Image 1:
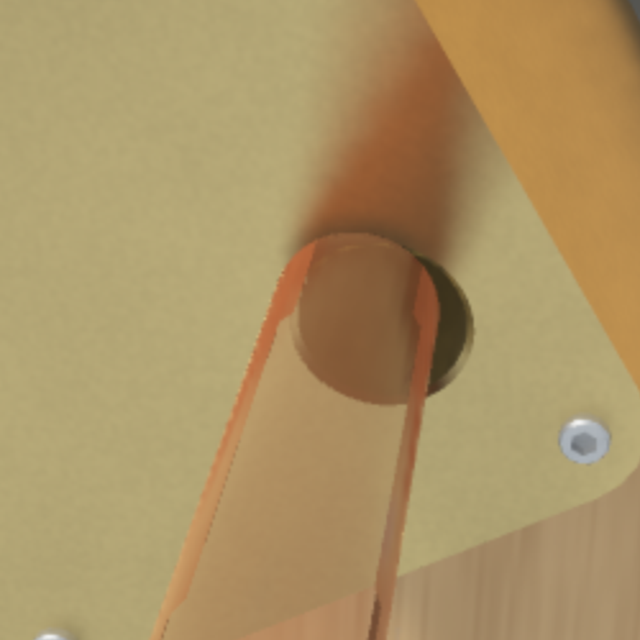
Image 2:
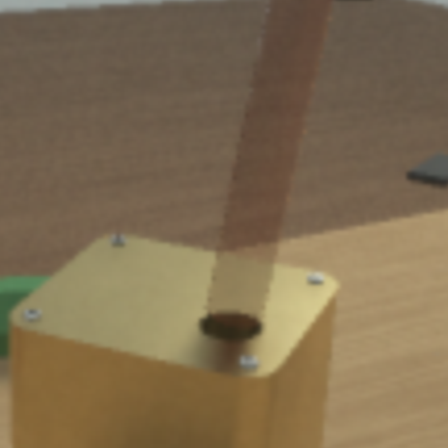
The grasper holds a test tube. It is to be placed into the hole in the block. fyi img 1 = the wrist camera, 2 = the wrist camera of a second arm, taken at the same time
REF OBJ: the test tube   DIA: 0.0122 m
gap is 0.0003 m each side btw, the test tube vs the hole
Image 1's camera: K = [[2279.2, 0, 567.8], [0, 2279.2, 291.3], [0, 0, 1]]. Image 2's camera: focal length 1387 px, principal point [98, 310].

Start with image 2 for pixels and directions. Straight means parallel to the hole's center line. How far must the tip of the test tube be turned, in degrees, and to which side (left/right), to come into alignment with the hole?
8 degrees, right

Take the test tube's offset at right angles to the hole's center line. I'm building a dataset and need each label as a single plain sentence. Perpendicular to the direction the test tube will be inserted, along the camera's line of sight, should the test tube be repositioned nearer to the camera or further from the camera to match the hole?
It should be repositioned nearer to the camera.

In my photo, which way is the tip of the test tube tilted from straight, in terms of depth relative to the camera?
Toward the camera

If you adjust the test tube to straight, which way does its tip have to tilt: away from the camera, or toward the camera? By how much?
Away from the camera, 3 degrees
